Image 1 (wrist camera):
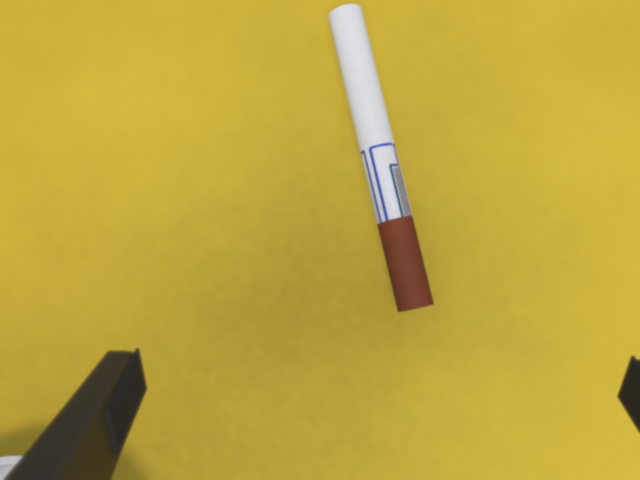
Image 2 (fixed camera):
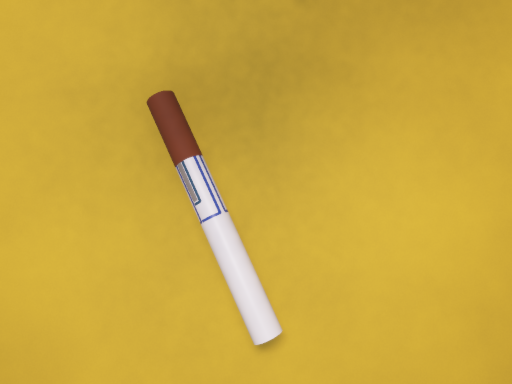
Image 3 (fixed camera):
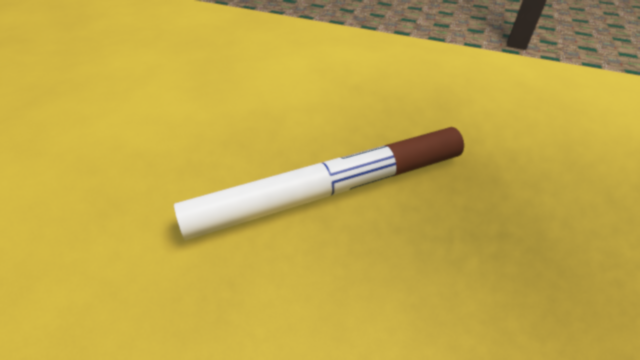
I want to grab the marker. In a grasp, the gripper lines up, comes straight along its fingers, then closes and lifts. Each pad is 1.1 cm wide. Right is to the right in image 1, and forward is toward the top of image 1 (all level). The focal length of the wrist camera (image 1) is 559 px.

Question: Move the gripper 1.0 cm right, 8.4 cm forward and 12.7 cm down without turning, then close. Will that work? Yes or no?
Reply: No

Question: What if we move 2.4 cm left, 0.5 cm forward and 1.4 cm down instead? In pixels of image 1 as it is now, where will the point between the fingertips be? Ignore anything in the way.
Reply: [265, 343]

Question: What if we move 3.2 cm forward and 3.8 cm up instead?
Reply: [404, 161]
